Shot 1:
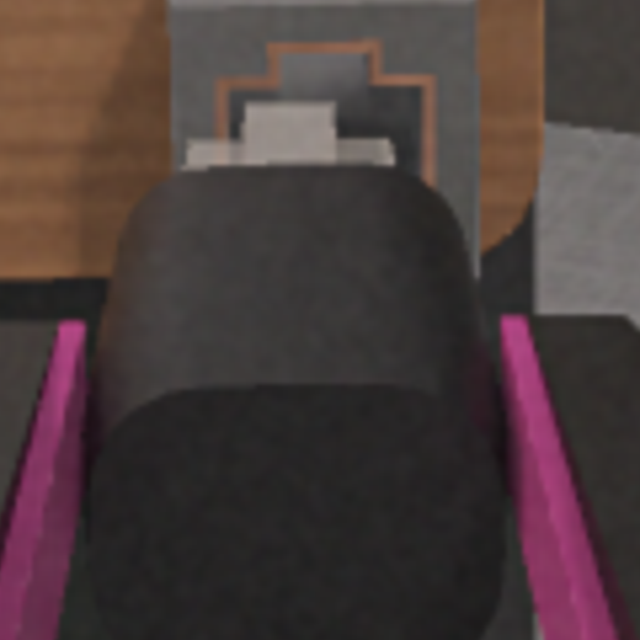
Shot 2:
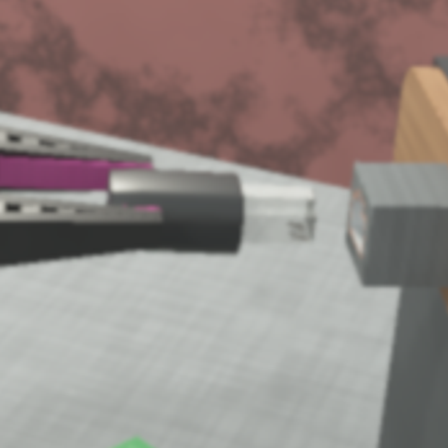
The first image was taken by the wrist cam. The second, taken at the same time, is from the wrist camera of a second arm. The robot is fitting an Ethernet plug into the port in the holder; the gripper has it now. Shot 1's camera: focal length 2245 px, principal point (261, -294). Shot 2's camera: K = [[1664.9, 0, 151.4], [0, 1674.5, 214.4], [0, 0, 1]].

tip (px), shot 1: (290, 194)
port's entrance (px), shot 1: (325, 143)
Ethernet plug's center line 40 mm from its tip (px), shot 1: (296, 520)
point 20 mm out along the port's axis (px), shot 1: (339, 269)
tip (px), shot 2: (310, 217)
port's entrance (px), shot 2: (357, 224)
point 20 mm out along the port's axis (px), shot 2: (260, 223)
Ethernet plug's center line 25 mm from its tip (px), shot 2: (189, 211)
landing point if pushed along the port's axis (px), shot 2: (355, 217)
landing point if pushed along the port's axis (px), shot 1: (287, 141)
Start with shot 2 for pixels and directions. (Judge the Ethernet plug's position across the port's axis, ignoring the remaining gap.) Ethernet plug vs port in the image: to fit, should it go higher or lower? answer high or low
low
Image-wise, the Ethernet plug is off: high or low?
High
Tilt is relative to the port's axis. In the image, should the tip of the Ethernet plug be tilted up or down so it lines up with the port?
up
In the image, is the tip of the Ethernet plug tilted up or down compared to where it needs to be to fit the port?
down
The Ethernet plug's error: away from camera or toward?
Away from the camera.
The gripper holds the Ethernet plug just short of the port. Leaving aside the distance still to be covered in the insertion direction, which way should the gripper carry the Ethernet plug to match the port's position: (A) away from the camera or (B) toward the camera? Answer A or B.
B
